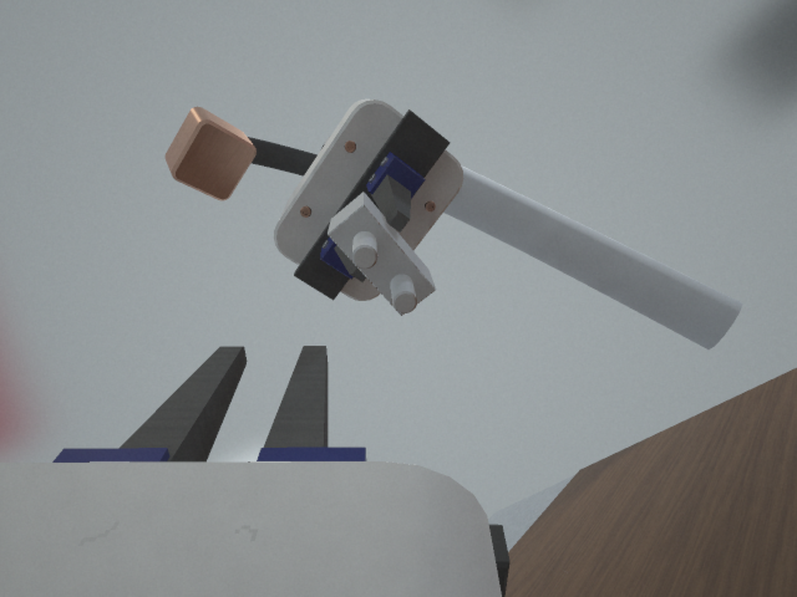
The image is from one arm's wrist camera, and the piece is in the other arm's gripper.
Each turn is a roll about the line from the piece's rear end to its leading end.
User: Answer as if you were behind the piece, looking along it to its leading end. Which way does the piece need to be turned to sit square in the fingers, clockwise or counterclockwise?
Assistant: clockwise
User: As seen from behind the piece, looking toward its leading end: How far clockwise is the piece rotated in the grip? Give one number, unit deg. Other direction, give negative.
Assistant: -14
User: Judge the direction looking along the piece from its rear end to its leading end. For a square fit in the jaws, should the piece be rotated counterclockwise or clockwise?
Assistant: clockwise
